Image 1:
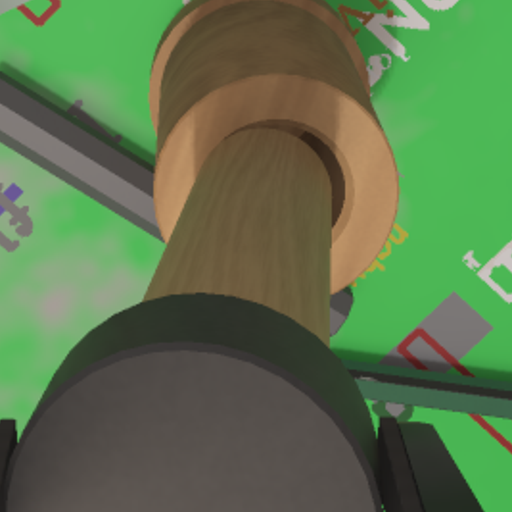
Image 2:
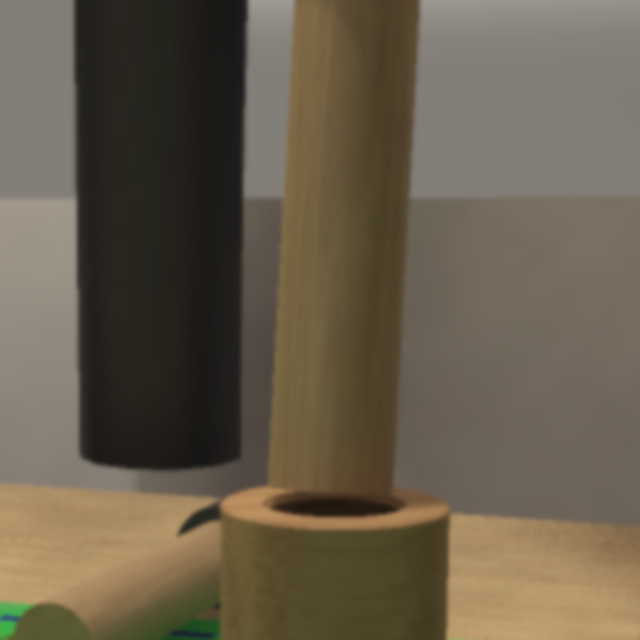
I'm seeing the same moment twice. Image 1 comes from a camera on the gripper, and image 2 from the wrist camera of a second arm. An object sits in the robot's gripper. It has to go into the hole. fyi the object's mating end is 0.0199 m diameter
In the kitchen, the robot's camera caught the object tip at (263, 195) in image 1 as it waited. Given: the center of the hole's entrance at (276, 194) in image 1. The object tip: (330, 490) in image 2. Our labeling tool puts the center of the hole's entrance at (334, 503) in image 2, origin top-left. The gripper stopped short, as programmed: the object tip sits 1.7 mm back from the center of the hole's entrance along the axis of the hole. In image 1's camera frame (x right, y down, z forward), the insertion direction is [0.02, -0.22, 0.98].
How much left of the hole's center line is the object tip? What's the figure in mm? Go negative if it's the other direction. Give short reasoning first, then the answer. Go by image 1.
Tip at (263, 195), hole at (276, 194)
Gap along the axis ≈ 1.7 mm
Pushed straight in, it lands at (262, 191)
Its miss has a component of 13.1 px left
Scale that way ≈ 6.86 px/mm
Offset = 13.1 / 6.86 = 1.9 mm
Answer: 1.9
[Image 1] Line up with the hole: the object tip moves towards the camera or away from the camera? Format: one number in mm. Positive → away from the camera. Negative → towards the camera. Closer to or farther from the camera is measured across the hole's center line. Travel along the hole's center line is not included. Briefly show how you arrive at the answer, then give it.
Image 1: tip at (263, 195), hole at (276, 194)
Image 2: tip at (330, 490), hole at (334, 503)
Let g be the gap along the axis, d the offset away from image 1's camera, and s the offset to the right in image 1
s ≈ -1.9 mm
In image 1 it looks -0.1 mm out along the axis: 0.35 g + 0.94 d + 0.01 s = -0.1
In image 2 it looks 2.0 mm out along the axis: 0.98 g - 0.12 d - 0.15 s = 2.0
Solving: g = 1.7 mm, d = -0.7 mm
Answer: 0.7
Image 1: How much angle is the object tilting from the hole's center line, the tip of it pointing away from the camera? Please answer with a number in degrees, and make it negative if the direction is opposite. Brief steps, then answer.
Tip at (263, 195)
50 mm back along its center line: (239, 303)
If it were straight, that would be at (286, 353)
The difference has a component of 53.5 px towards the camera
At about 8.43 px/mm, that's 53.5 / 8.43 = 6.3 mm
Its tail end leans asin(6.3 / 50) = 7° that way, so its tip points away from the camera
Answer: 7
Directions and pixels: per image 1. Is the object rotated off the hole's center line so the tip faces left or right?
right
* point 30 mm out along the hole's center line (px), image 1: (290, 277)
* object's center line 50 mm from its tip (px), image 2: (347, 174)
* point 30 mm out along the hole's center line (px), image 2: (336, 312)
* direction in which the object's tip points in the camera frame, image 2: [-0.05, 1.00, 0.02]
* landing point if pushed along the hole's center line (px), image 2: (330, 501)
